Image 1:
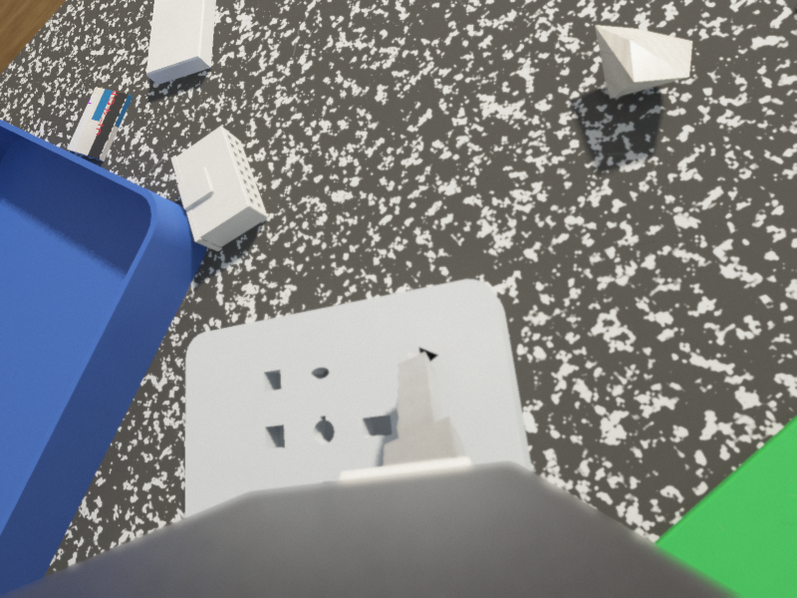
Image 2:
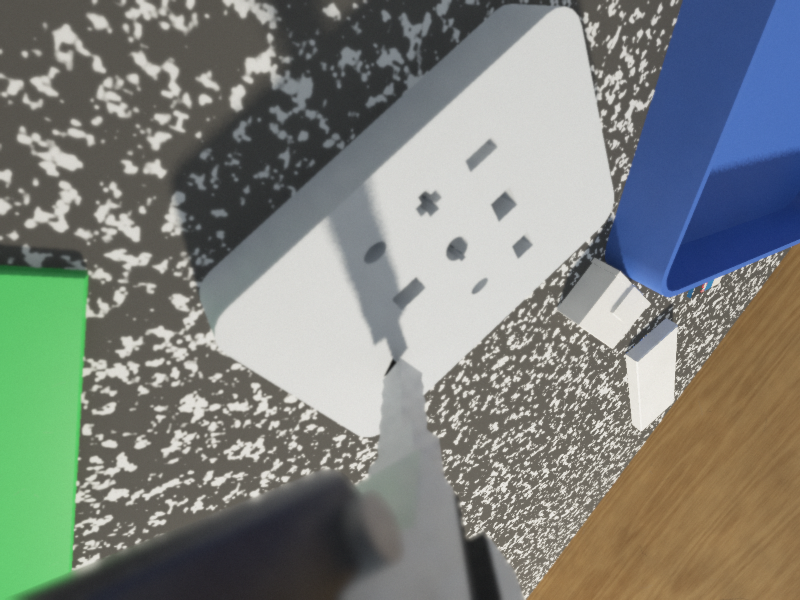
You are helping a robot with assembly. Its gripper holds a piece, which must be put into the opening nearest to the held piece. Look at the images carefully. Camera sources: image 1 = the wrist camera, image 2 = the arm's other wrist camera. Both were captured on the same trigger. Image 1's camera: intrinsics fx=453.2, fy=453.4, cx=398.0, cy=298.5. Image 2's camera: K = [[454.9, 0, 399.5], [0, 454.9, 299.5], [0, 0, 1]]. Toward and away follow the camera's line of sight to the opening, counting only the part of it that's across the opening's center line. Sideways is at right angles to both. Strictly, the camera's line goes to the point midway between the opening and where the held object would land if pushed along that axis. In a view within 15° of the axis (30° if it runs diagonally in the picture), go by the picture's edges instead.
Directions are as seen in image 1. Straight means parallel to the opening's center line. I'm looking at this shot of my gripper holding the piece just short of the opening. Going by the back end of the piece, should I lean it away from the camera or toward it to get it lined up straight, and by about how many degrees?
Away from the camera, 27°

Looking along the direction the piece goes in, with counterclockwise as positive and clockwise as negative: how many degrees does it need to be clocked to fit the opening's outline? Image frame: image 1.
-15°

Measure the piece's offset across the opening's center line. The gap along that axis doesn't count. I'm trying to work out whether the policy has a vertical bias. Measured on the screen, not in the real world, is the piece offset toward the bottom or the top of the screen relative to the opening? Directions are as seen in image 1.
Bottom

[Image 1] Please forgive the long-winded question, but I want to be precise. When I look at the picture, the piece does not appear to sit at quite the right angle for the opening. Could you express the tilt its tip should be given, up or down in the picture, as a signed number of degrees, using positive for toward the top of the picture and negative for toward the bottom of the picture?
-23°

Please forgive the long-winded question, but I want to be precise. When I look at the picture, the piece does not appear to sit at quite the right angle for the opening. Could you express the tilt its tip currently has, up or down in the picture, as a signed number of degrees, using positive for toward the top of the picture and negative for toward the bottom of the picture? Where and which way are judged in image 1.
+23°

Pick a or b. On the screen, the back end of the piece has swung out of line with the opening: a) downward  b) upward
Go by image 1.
a

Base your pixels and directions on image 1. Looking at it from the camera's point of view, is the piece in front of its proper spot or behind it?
behind
